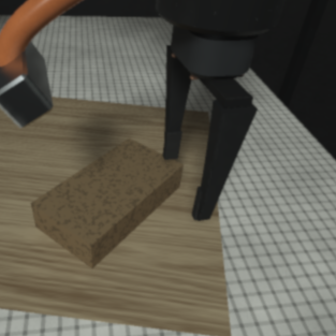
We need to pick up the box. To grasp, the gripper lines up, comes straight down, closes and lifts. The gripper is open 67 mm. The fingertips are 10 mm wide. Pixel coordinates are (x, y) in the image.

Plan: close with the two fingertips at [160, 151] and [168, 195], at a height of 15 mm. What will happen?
It slips out as the fingers close.
